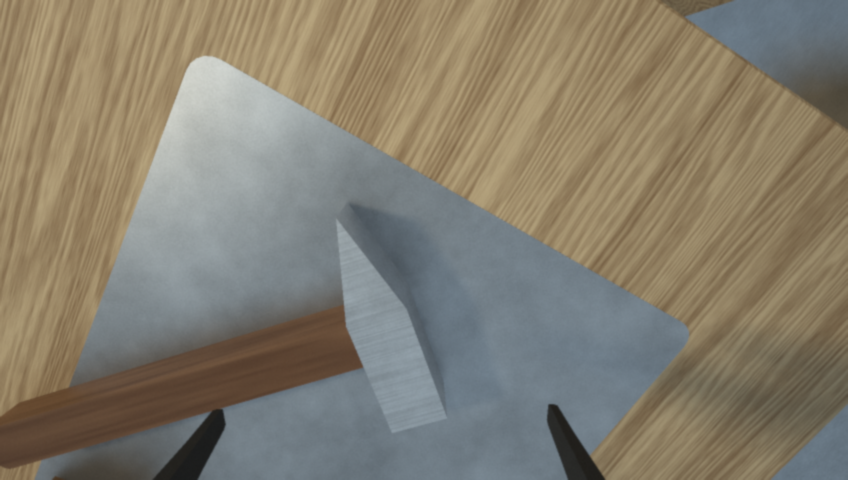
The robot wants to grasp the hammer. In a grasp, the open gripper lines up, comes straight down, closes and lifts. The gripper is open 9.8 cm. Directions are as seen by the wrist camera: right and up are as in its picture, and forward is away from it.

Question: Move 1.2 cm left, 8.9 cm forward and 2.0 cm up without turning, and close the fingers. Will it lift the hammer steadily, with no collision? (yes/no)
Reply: yes
